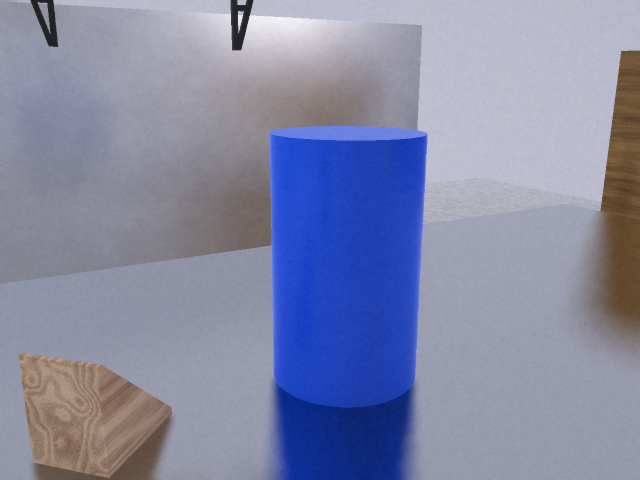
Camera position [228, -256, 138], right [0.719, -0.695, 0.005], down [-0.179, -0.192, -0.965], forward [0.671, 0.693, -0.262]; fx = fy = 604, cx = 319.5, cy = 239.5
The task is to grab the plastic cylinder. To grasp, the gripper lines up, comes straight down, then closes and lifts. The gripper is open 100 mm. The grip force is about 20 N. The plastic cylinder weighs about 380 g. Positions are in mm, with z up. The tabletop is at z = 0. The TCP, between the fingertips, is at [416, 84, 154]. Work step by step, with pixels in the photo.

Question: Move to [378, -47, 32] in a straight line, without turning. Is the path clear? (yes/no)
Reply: Path of the gripper's tip: [149, 48] to [236, 320]
Height above the table: 154 mm to 32 mm
After 139 mm, a finger hits the plastic cylinder at [321, 126].
Answer: no
